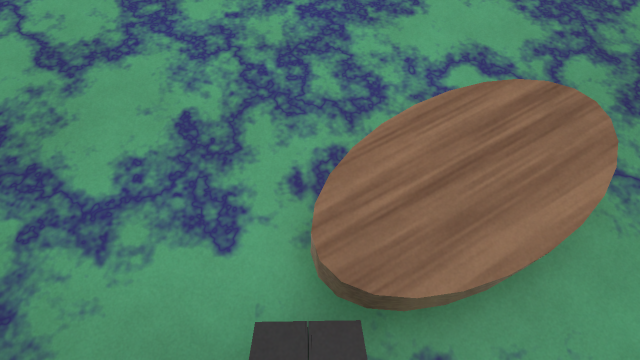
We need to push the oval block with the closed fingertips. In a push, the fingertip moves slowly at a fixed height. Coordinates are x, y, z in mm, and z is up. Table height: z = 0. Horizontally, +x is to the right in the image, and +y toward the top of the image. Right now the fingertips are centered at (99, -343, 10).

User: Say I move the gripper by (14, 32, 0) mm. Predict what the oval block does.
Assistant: It slides, and turns clockwise by about 10° (seen from above).

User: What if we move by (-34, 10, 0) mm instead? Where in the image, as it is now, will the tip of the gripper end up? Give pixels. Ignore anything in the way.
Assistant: (187, 310)
